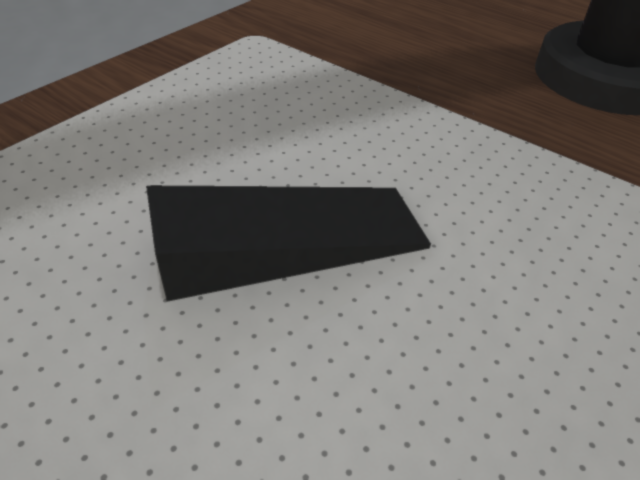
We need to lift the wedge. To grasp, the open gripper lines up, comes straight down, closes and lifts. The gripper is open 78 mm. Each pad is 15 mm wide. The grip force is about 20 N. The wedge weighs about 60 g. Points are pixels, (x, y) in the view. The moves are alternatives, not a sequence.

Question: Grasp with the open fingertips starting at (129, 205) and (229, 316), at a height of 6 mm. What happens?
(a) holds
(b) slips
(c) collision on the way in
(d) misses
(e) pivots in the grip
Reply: a

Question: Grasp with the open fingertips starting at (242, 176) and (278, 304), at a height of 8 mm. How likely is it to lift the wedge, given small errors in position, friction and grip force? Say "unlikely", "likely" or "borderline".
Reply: likely

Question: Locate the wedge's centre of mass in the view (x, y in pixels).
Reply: (259, 232)

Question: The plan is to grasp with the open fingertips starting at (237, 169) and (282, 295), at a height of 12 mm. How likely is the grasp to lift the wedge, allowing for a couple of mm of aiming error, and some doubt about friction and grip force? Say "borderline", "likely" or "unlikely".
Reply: likely

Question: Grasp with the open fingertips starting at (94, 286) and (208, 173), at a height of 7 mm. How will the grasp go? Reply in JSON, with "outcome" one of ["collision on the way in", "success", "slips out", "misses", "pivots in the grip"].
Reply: {"outcome": "slips out"}

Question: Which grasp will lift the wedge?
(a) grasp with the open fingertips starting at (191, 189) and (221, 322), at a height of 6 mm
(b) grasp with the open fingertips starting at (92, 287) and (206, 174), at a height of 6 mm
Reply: (a)

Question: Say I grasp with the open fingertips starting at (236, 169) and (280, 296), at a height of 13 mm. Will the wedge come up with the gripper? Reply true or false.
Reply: true
